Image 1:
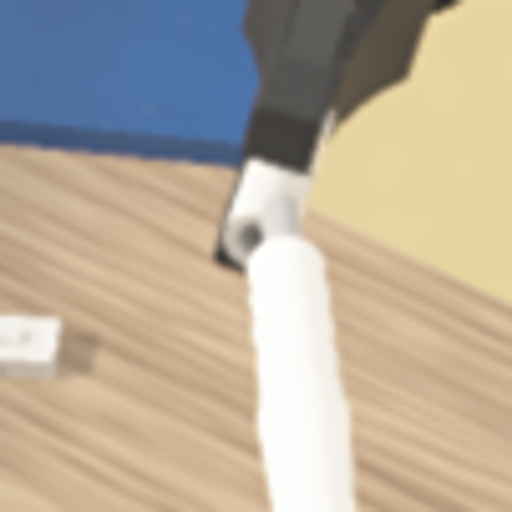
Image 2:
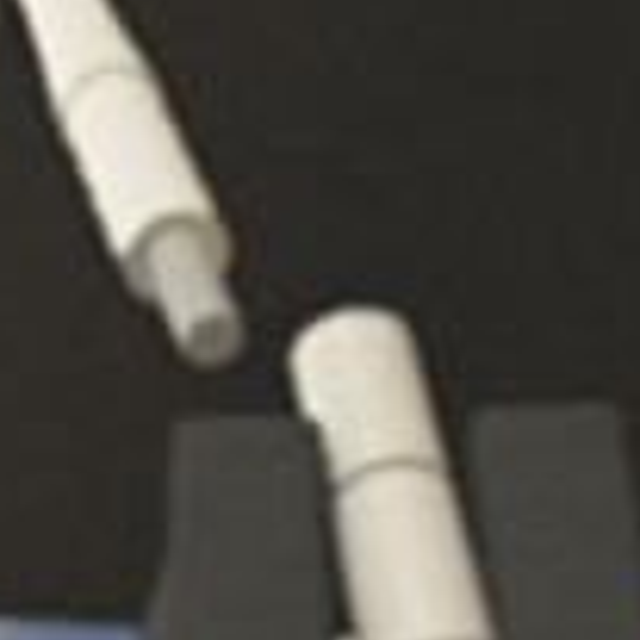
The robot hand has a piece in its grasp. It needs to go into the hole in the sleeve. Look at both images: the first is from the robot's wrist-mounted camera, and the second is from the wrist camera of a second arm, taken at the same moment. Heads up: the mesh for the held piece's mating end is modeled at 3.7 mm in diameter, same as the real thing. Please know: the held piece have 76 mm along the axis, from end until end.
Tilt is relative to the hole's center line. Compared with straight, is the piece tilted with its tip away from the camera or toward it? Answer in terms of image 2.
It's tilted with its tip toward the camera.
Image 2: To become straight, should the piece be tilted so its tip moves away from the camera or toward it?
It should be tilted so its tip moves away from the camera.
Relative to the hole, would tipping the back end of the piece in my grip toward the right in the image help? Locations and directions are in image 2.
Yes
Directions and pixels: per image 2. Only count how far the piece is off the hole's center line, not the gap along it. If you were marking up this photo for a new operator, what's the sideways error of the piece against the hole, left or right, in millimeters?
Left, 8 mm
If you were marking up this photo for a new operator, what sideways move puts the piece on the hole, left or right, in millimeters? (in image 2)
Right, 8 mm
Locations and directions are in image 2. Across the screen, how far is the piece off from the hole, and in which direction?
8 mm to the left
